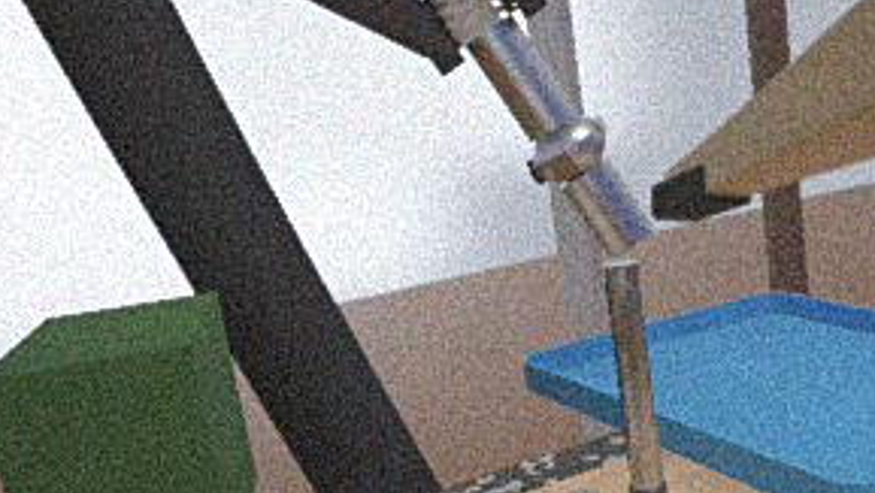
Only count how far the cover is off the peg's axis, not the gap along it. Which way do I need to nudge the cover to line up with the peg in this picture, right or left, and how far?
Left, 3.6 mm

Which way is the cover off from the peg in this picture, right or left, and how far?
Right, 3.6 mm

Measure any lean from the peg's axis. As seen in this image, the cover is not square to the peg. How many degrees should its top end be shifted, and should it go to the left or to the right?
27 degrees, to the right

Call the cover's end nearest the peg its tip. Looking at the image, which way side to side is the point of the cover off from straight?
Right

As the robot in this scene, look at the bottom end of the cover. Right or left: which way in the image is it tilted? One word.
right
